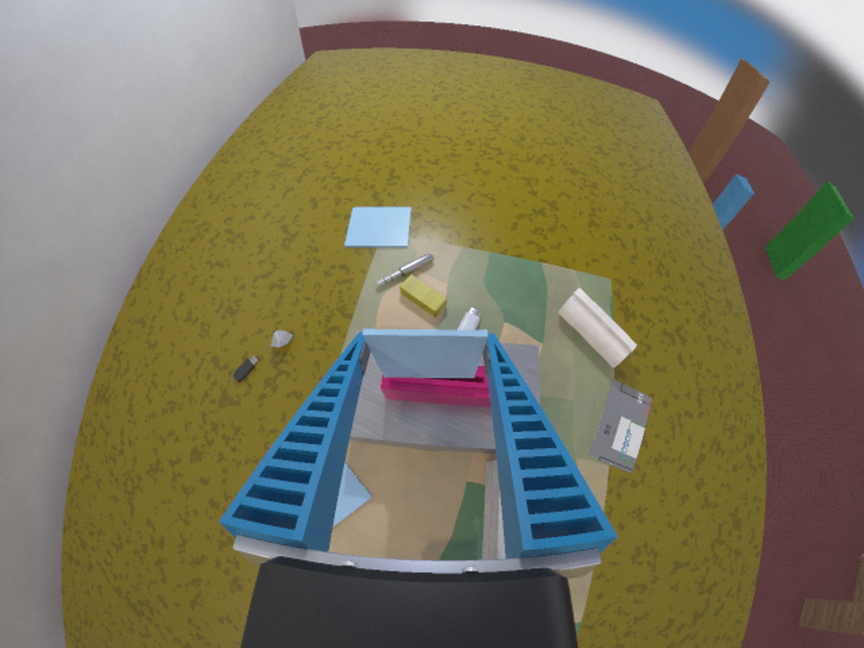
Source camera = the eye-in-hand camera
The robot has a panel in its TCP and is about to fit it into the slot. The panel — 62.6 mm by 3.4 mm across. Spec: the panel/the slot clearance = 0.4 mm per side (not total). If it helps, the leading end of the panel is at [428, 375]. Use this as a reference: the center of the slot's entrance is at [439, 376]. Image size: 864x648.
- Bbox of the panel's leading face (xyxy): [384, 372, 473, 378]
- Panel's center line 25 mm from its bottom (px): [427, 364]
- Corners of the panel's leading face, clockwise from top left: [384, 372], [473, 373], [473, 378], [384, 377]
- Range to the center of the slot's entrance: 24.8 cm
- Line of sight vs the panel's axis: 16.6°

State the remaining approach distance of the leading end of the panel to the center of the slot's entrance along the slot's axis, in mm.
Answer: Can't tell exactly at this size: about 0 to 23 mm. A closer look would help.
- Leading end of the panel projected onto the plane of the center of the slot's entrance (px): [428, 377]

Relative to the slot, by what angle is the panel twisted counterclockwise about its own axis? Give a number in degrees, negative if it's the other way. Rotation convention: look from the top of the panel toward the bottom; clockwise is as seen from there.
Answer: 3.7

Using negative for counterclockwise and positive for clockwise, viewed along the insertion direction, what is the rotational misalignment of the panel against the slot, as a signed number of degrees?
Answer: -3.7°

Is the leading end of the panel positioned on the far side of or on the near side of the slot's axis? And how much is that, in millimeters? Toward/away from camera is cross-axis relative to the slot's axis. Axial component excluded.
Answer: 1.4 mm to the near side

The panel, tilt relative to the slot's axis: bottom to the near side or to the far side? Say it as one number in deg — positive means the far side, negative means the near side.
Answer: 0.4

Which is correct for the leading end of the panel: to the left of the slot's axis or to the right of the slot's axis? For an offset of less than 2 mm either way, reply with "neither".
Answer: Left

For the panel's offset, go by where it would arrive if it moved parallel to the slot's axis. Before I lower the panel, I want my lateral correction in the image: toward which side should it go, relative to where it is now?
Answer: The right.
